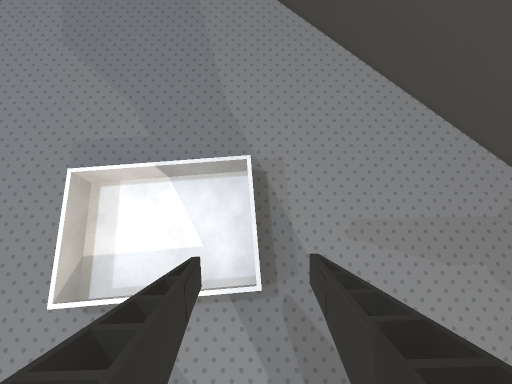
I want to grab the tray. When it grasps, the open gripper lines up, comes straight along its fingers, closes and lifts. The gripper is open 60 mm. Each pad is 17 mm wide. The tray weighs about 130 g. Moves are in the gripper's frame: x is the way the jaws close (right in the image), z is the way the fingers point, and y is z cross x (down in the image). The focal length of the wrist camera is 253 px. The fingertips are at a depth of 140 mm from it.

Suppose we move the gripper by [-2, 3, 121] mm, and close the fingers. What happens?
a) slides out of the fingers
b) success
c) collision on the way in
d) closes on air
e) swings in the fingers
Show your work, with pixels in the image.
Open fingertips: [223, 221] and [281, 219]
Their height above the table: 10 mm
Way in: clear.
The fingers overlap it by 32 mm from their tips.
Width at the pads: 4 mm
Once gripped, the pads press on it head-on.
Weight: about 130 g
Center of mass: [166, 229]
The pads can hold that.
Answer: b
